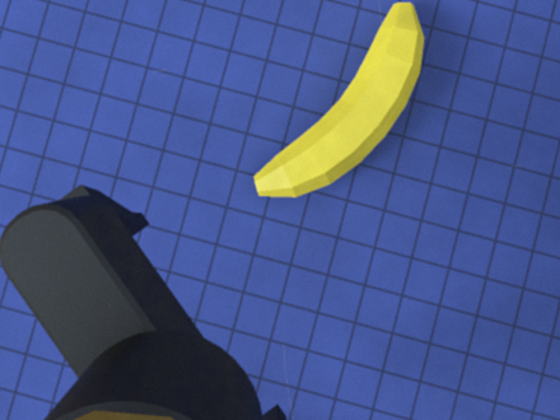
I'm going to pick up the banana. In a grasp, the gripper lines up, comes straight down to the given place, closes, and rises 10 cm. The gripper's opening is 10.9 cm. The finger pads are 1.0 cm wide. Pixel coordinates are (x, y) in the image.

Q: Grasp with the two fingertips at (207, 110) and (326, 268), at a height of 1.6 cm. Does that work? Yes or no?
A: No
